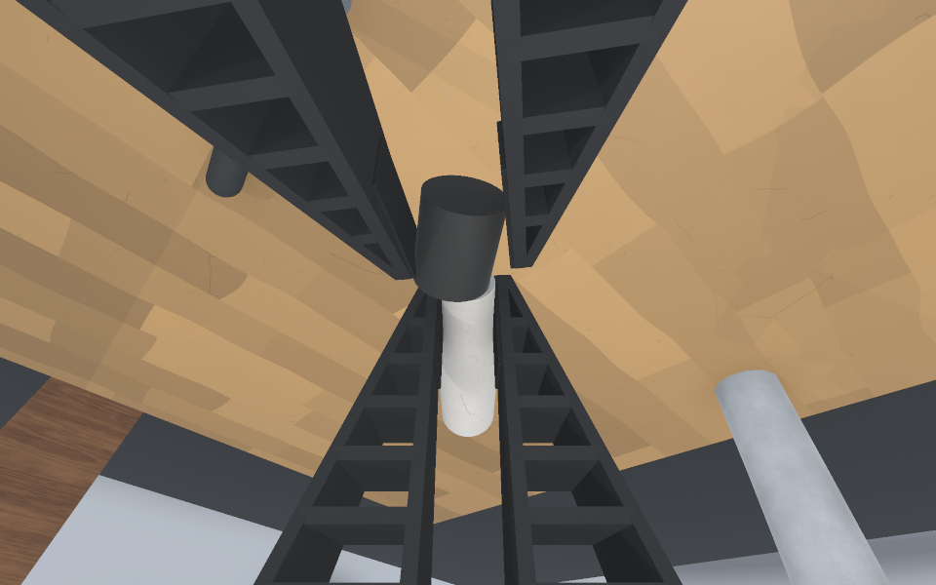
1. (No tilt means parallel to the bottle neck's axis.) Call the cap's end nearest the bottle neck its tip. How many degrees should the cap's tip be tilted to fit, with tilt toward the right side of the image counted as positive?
10°
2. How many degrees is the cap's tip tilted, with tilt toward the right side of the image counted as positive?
-10°
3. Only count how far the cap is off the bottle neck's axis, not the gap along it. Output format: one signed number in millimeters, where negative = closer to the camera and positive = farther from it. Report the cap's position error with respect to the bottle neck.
-3.6
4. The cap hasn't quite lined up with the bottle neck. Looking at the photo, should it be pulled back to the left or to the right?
It should be pulled back to the right.
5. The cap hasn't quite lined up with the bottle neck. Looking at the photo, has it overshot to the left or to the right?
It has overshot to the left.
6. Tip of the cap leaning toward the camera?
Yes
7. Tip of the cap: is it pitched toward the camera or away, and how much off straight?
Toward, 6°
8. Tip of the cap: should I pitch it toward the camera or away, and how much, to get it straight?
Away, 6°
